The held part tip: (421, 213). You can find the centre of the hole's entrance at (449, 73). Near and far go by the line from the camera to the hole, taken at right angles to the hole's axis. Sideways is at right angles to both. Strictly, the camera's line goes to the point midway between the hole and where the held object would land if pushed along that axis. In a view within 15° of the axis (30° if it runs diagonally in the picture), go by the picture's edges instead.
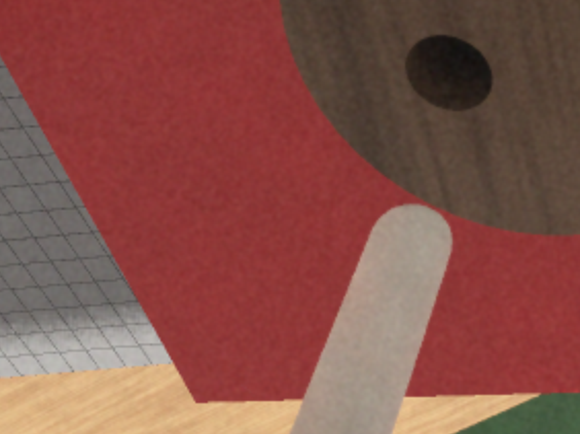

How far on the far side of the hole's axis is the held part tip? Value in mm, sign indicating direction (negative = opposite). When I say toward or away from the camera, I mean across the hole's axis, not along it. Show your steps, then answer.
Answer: Tip at (421, 213), hole at (449, 73)
Gap along the axis ≈ 10.6 mm
Pushed straight in, it lands at (450, 159)
Its miss has a component of 75.9 px away from the camera
Scale that way ≈ 7.12 px/mm
Offset = 75.9 / 7.12 = 10.7 mm
So: 10.7

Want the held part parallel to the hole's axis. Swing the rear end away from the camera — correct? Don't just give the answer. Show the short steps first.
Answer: If it were straight, the held part would be seen about 42° from end-on
It's seen about 53° from end-on
Its rear end leans 53 - 42 = 11° away from the camera, so its tip points toward the camera
So: no

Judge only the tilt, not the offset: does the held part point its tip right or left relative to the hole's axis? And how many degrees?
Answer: 6° left
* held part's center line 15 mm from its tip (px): (379, 331)
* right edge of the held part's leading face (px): (438, 220)
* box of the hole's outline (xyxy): [405, 35, 492, 110]
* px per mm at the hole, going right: 9.5
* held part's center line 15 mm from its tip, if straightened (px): (372, 308)
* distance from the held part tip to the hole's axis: 11.6 mm
